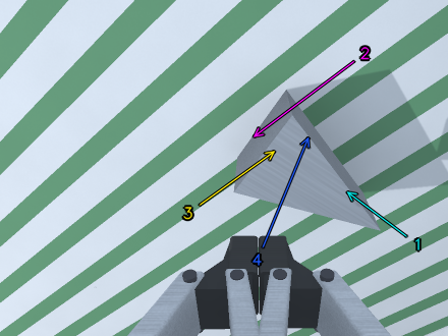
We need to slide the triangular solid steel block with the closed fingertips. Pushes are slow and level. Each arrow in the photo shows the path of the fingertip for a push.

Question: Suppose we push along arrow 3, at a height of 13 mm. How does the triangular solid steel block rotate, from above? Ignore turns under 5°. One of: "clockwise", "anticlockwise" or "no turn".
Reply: clockwise
